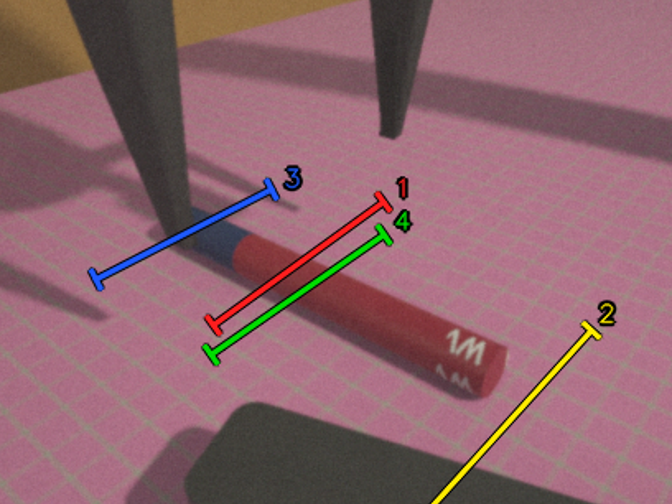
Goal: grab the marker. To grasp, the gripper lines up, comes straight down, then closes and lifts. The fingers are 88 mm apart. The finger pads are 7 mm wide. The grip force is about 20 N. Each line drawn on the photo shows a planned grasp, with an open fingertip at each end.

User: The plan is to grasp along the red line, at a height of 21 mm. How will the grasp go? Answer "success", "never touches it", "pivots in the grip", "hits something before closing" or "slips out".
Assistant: never touches it
